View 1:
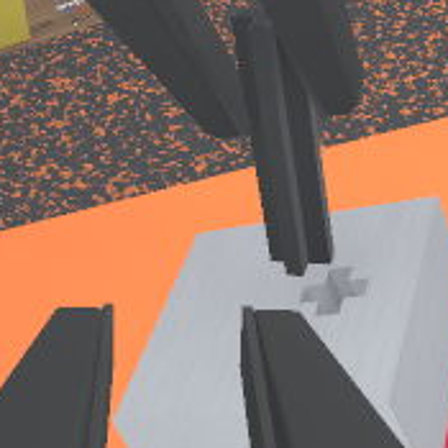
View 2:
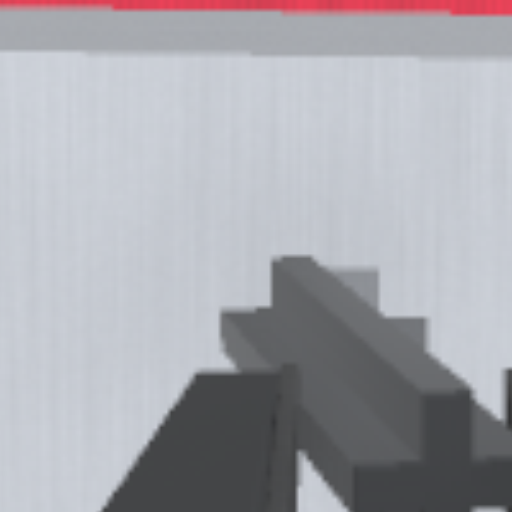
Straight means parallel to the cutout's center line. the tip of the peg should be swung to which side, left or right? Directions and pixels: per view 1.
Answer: right
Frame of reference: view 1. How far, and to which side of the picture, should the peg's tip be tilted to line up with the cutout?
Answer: 14° to the right
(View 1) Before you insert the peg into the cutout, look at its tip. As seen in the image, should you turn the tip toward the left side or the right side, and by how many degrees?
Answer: The right side, 14 degrees
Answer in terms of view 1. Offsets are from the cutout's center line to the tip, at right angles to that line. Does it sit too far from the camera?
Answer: Yes.
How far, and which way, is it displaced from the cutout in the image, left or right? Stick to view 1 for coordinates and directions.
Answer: 2.6 mm left
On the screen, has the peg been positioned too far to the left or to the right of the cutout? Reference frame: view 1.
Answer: It has been positioned too far to the left.
